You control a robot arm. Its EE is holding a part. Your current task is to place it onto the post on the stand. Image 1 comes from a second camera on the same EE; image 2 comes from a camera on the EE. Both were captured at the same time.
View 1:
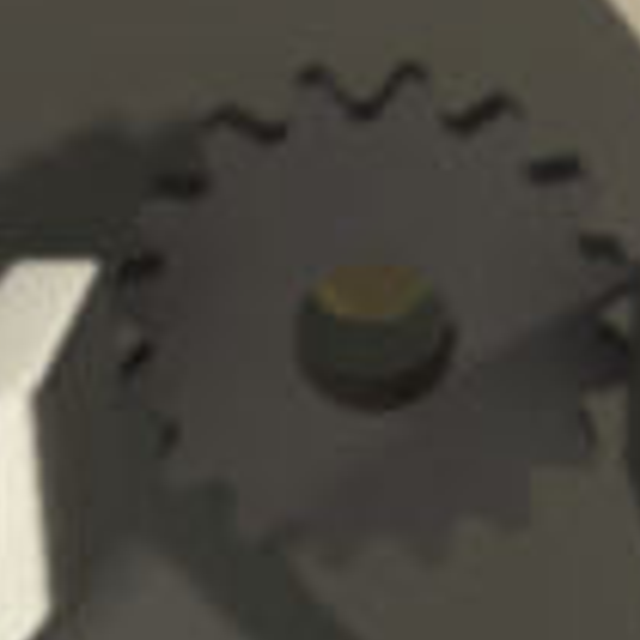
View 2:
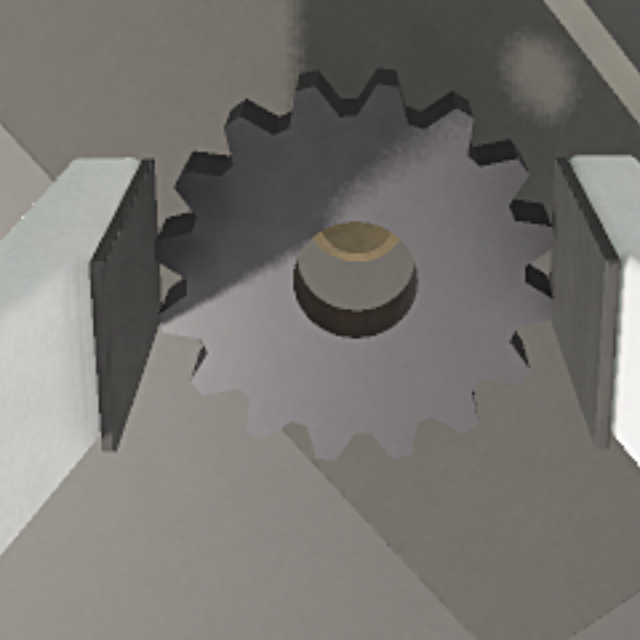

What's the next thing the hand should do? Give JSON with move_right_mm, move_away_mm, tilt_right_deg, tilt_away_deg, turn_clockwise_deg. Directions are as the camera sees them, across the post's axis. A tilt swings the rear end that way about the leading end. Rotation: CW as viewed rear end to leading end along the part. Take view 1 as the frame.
{"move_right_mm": 0.0, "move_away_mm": 0.1, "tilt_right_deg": 0, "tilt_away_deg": 0, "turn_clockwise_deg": 0}
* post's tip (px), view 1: x=371, y=263
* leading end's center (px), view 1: x=372, y=306
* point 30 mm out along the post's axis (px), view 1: x=374, y=378
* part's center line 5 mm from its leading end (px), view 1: x=373, y=325
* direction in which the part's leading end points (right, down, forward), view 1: [-0.02, -0.32, 0.95]
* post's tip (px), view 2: x=356, y=218
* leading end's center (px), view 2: x=356, y=255
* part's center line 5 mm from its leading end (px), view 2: x=355, y=270
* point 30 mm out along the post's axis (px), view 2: x=355, y=313
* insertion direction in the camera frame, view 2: [0.00, -0.30, 0.95]
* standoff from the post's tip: 13 mm
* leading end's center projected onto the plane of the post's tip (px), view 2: x=356, y=218
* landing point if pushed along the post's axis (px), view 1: x=371, y=262
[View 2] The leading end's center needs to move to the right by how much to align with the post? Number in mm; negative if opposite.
0
